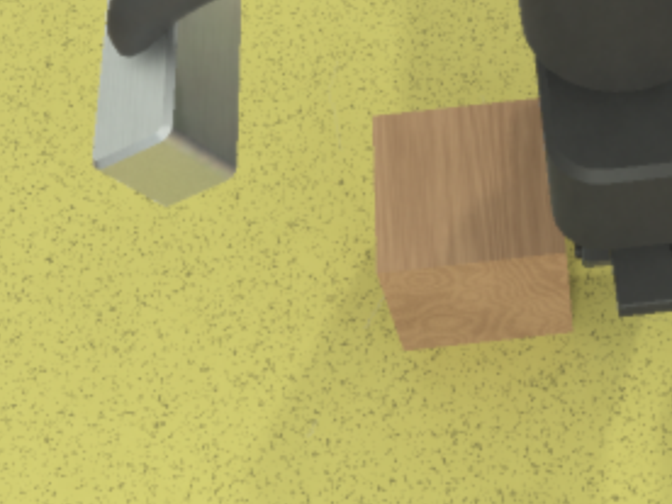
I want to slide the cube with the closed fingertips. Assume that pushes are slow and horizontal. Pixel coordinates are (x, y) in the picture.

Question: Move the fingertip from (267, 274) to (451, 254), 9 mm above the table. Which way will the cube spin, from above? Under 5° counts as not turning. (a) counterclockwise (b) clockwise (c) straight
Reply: c
